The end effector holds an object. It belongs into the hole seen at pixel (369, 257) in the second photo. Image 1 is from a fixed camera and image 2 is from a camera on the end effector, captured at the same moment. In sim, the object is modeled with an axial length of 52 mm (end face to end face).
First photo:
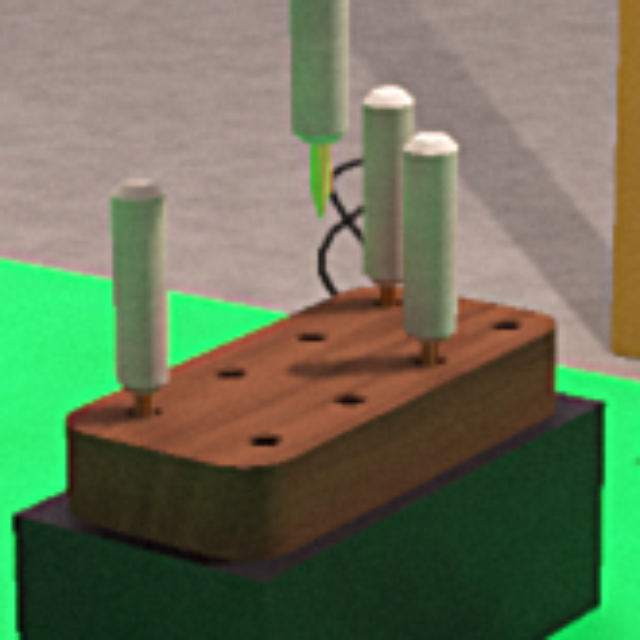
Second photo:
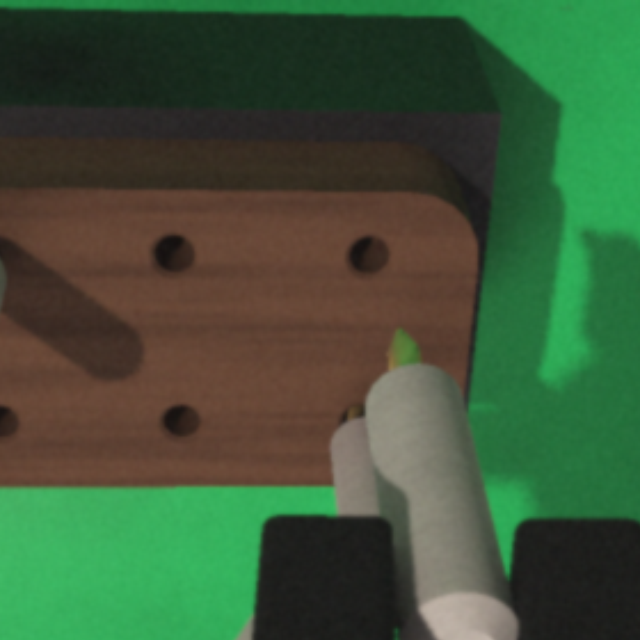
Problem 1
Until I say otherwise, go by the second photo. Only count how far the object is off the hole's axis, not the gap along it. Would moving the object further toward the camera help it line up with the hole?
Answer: No

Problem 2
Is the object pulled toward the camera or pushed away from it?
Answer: pulled
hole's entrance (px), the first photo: (263, 439)
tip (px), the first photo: (320, 219)
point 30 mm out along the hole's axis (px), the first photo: (261, 274)
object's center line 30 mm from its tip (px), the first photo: (319, 43)
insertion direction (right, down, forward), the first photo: [0.06, 0.95, 0.30]
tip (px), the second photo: (399, 329)
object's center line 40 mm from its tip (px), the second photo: (444, 561)
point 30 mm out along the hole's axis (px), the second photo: (389, 370)
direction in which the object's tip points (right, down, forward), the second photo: [-0.06, -0.65, 0.76]
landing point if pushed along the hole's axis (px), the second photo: (368, 173)
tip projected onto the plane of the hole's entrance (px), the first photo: (322, 451)

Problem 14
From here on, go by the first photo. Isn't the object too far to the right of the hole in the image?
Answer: Yes

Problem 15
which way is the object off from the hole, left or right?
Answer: right
